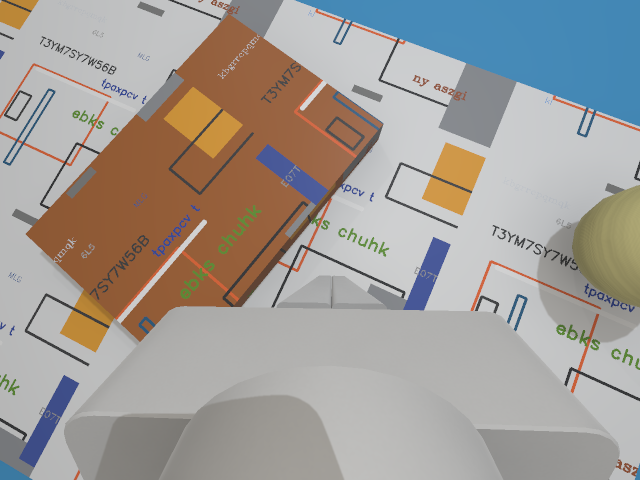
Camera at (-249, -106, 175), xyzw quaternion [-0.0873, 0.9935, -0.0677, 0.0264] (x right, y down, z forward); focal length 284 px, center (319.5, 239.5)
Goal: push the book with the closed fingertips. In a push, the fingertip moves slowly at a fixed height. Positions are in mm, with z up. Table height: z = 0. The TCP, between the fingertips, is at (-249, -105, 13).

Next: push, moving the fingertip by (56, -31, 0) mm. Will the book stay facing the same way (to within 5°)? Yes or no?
Yes
